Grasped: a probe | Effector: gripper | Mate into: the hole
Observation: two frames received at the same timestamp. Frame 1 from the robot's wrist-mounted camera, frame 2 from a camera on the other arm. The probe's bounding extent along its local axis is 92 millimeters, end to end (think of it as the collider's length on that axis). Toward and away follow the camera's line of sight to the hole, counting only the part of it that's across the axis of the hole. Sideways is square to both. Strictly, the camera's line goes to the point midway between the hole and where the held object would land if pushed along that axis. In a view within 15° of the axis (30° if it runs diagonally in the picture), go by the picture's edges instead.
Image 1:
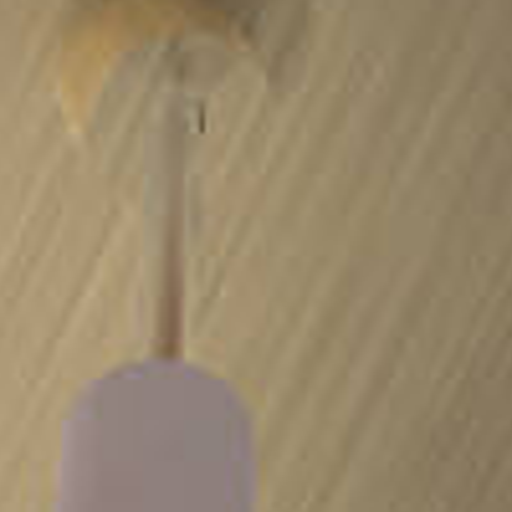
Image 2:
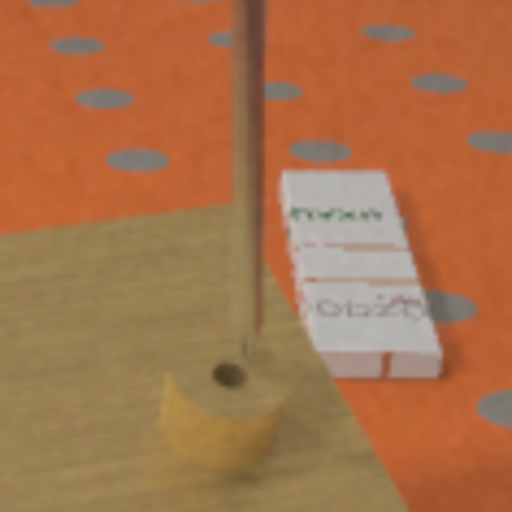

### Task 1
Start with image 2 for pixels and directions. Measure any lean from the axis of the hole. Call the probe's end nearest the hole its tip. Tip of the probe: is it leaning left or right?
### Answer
Right.
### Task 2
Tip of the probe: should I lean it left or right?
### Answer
Left.
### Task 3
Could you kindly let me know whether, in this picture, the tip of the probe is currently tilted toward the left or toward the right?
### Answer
The tip is tilted toward the right.
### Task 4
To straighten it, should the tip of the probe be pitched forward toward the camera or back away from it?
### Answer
The tip should be pitched back away from the camera.
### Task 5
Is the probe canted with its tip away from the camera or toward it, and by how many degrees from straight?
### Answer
Tip toward the camera, 9°
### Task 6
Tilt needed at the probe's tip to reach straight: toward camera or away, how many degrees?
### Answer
Away, 9°
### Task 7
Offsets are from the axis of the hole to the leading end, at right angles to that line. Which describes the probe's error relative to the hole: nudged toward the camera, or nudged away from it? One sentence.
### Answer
It's nudged away from the camera.
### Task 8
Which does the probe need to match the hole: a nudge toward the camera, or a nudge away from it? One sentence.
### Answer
It needs a nudge toward the camera.
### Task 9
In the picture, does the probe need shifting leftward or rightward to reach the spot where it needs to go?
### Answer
It needs shifting leftward.
